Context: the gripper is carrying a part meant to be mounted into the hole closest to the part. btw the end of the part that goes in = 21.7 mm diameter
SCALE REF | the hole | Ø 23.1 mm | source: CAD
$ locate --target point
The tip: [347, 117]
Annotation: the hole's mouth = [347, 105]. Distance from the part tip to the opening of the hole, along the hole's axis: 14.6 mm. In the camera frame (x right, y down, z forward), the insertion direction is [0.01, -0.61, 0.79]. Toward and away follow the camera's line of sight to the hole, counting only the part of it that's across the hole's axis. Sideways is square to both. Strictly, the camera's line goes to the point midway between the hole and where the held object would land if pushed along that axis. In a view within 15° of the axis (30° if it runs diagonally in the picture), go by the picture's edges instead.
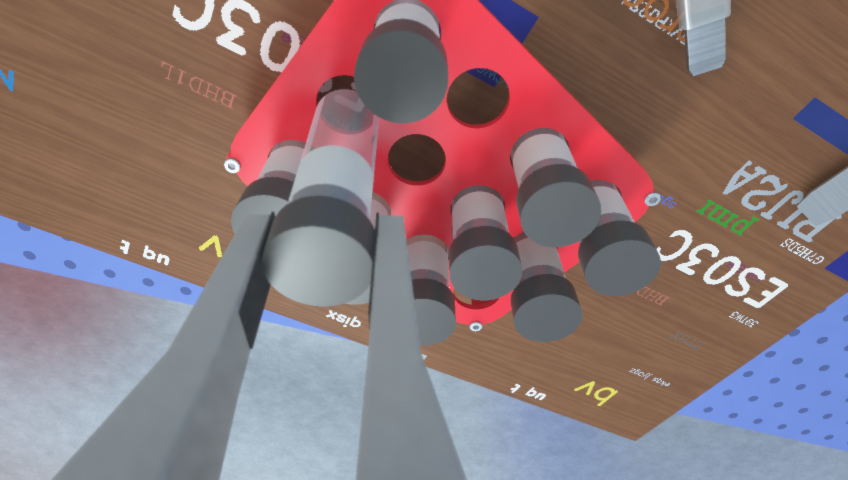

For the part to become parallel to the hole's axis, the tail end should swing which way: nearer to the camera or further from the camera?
nearer
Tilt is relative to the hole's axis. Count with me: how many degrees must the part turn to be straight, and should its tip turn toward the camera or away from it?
2 degrees, away from the camera.
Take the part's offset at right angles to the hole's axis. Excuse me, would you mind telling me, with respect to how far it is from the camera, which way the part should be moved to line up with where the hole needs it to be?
Farther from the camera
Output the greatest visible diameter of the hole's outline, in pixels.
64 px
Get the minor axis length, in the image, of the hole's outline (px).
57 px
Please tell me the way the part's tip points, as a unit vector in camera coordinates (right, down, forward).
[-0.02, -0.65, 0.76]
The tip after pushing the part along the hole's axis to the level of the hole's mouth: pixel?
[352, 100]
